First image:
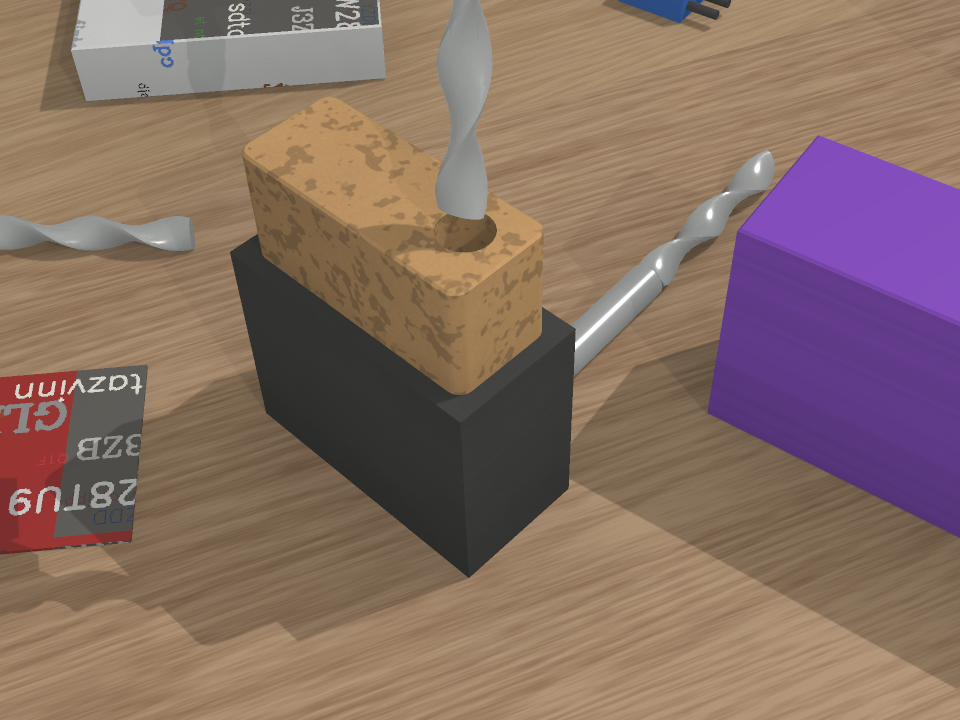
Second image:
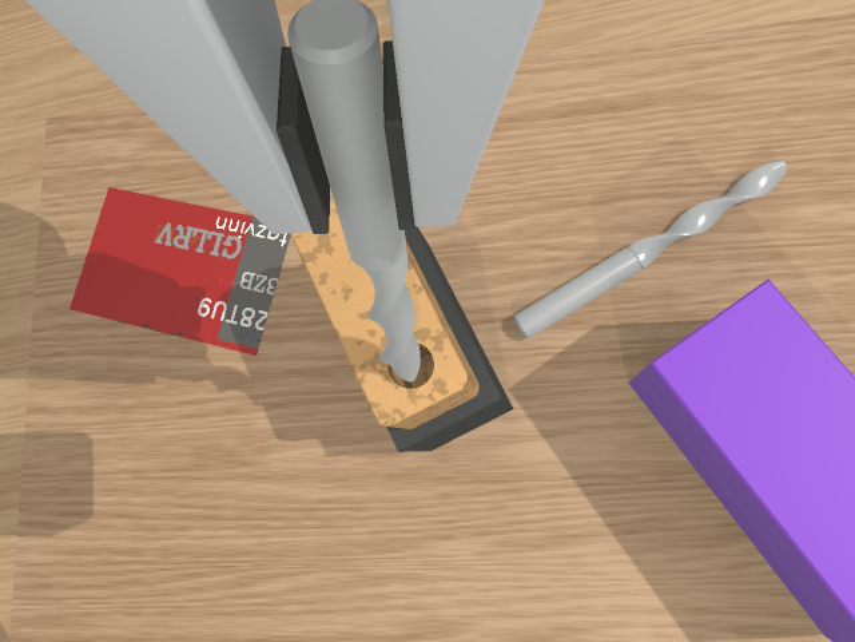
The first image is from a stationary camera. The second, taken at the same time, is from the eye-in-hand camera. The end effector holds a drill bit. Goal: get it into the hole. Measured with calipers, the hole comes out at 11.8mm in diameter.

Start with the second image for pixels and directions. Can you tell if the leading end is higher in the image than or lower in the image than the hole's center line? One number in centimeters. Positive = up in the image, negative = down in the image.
-0.09
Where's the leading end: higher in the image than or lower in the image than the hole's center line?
lower
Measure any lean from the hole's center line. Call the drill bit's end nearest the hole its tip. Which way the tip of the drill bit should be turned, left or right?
It should be turned to the right.
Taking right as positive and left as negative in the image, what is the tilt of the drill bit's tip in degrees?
-8°
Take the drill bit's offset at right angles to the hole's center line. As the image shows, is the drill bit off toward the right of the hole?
No
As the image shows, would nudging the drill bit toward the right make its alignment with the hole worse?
No
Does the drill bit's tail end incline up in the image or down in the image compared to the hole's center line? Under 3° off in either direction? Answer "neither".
up
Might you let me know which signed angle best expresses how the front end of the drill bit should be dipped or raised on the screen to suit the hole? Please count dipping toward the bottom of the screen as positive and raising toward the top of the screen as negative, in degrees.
-13°
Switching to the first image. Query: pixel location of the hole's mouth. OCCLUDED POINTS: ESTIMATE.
[465, 230]
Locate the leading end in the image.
[460, 211]
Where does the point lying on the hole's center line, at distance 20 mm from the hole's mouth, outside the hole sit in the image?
[461, 147]
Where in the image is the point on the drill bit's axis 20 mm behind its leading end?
[463, 109]
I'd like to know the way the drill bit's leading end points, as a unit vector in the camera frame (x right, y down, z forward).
[-0.03, 0.84, 0.55]
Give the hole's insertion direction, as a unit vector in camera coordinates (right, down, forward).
[0.02, 0.67, 0.75]
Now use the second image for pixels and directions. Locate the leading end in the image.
[402, 366]
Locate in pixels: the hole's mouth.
[411, 365]
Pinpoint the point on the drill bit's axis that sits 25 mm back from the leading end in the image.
[393, 326]
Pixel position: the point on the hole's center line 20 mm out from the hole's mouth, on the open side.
[393, 355]
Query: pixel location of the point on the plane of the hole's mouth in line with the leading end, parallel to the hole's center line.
[407, 368]
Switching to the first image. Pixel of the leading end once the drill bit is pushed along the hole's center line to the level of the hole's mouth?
[461, 235]
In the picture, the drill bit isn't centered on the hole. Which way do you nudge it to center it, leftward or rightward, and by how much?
Rightward, 0.7 mm
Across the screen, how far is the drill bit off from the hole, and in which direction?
0.7 mm to the left
